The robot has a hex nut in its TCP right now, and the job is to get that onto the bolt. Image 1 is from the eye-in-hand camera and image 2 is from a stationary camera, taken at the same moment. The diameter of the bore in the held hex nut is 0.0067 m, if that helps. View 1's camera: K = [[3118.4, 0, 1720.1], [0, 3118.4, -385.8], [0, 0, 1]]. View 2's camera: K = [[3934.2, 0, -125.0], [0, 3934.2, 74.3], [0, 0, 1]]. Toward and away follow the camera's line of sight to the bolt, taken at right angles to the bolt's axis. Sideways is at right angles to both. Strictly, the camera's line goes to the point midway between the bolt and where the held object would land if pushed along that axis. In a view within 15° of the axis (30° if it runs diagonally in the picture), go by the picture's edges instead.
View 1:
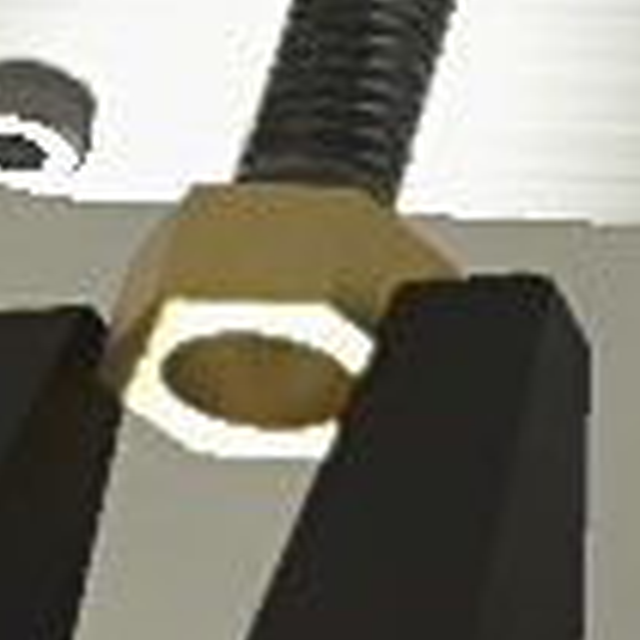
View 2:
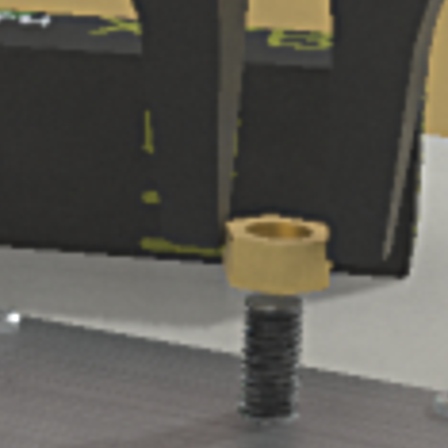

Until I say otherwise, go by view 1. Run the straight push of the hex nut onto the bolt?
Yes. It's lined up and straight, so push it straight on.
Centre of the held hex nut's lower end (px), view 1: (299, 256)
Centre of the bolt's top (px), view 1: (310, 210)
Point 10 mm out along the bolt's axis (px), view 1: (233, 459)
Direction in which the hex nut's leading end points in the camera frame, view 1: [-0.06, -0.70, 0.71]
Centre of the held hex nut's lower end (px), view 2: (275, 281)
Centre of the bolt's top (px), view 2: (274, 299)
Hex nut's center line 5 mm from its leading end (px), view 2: (278, 231)
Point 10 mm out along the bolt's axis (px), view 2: (280, 200)
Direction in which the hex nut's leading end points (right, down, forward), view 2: [-0.03, 0.97, 0.22]
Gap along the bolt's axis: 1.8 mm
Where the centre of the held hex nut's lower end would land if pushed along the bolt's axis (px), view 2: (274, 299)
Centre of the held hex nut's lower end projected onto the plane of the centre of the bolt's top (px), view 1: (312, 214)

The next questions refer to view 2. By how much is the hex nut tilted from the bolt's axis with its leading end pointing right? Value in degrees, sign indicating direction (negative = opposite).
0
